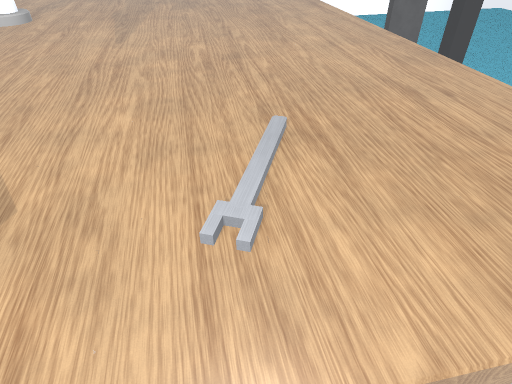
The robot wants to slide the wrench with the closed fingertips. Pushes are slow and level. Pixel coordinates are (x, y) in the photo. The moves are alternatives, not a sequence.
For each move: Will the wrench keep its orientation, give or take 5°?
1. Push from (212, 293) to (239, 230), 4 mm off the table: Yes.
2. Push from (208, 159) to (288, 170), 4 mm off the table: No.
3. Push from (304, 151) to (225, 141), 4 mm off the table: No.
